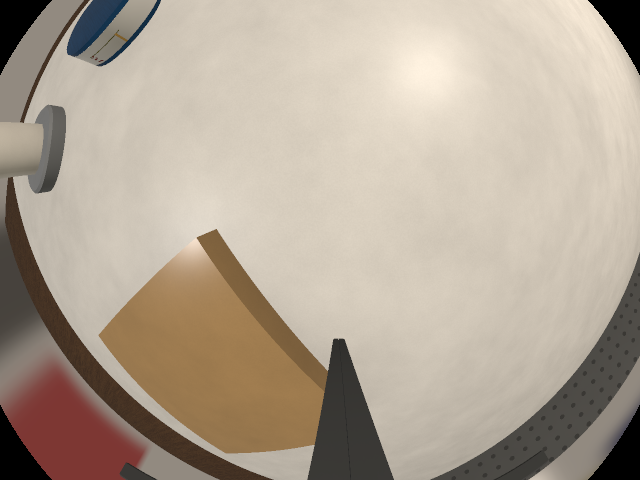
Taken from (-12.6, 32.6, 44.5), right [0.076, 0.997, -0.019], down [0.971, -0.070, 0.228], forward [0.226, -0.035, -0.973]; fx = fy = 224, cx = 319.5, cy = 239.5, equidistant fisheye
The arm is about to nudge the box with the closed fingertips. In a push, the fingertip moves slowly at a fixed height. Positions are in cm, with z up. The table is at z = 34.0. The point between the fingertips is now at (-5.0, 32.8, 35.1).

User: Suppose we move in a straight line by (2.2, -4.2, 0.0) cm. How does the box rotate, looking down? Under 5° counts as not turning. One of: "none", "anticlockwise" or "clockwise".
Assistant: none

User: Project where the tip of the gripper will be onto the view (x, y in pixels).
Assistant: (268, 370)

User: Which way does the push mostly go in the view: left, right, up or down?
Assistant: left

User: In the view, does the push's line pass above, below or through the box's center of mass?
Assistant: Through it

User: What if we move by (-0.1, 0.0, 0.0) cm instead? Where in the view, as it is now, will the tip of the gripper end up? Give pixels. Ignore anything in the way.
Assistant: (338, 340)
